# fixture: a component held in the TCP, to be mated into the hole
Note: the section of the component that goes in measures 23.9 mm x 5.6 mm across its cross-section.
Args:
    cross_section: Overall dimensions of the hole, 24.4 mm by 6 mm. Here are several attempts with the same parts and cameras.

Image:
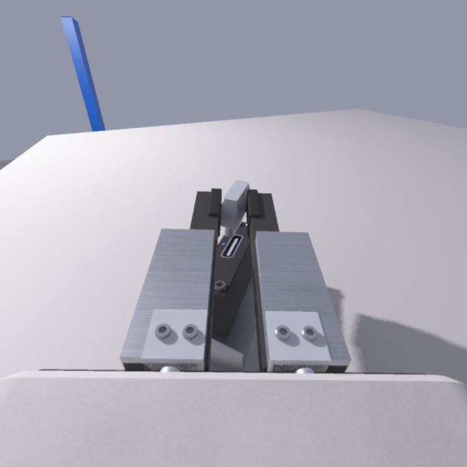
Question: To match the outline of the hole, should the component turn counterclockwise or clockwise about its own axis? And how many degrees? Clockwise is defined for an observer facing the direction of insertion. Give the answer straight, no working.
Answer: Counterclockwise, 2°
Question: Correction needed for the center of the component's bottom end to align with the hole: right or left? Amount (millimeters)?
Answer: Left, 2 mm
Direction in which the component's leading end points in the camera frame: [-0.04, 0.79, 0.61]

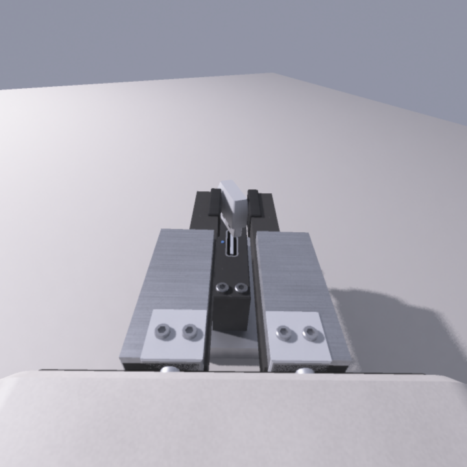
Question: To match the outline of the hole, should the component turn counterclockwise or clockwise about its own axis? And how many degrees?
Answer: Clockwise, 21°
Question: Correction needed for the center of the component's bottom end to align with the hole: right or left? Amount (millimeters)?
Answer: Right, 2 mm
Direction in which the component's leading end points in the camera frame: [-0.08, 0.79, 0.61]
